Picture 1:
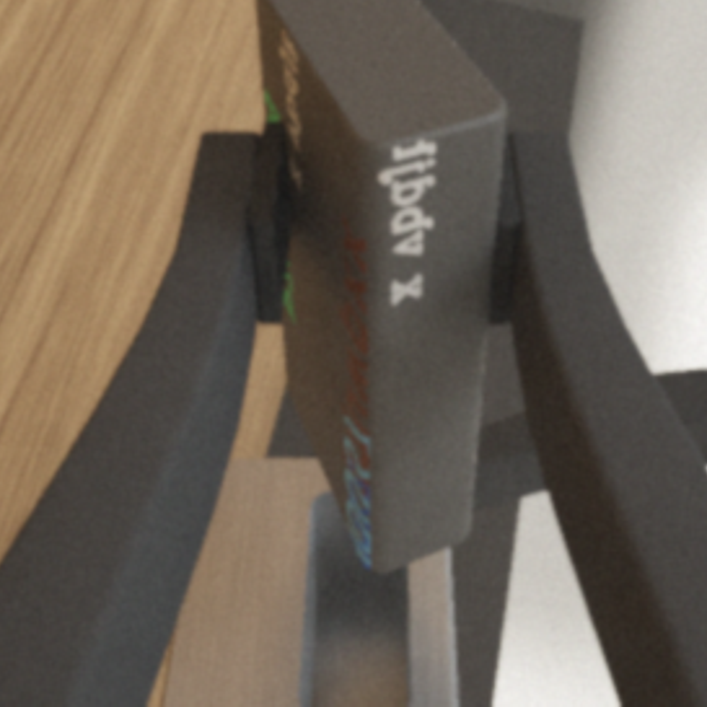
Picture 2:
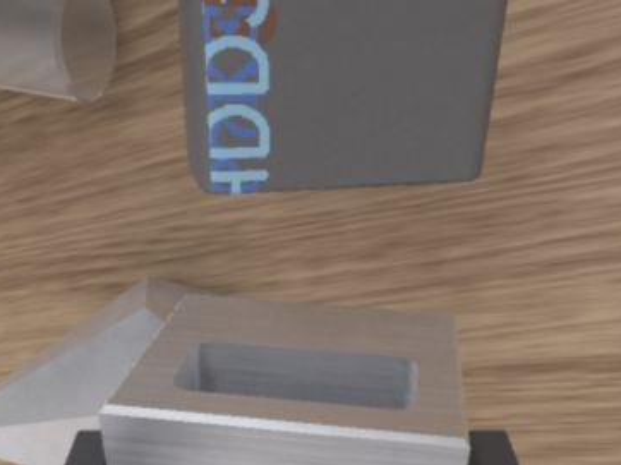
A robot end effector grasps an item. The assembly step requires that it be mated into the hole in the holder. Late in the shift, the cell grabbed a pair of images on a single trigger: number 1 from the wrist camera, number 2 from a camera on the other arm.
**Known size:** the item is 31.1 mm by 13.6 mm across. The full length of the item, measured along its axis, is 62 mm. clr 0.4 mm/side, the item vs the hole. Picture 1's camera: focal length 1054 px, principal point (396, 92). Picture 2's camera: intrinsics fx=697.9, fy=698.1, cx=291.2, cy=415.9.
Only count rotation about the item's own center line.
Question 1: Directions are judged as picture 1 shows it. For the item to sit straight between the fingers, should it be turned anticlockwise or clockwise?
Clockwise
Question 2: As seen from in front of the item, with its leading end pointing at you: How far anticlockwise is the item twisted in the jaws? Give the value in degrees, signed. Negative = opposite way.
-23
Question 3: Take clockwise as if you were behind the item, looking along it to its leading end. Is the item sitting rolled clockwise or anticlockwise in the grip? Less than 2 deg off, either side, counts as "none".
Anticlockwise
